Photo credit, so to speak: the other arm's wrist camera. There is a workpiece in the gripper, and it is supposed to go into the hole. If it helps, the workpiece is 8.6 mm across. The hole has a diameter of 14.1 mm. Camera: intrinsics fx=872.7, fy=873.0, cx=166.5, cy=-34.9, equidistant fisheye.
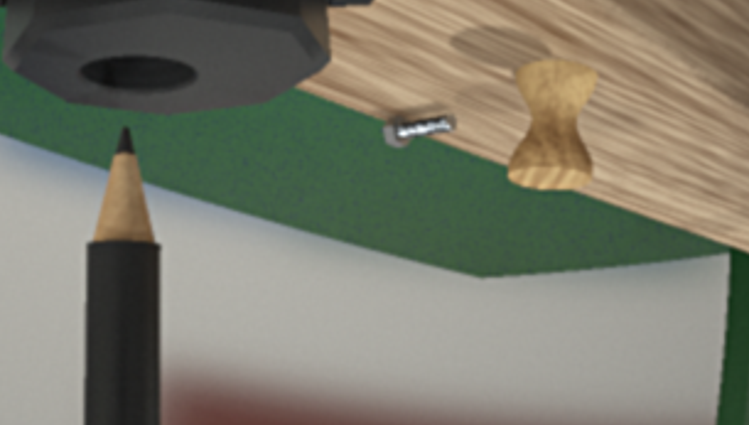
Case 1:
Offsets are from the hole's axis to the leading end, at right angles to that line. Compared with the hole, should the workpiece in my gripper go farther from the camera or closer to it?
It should go farther from the camera.
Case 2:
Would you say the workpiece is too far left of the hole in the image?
Yes
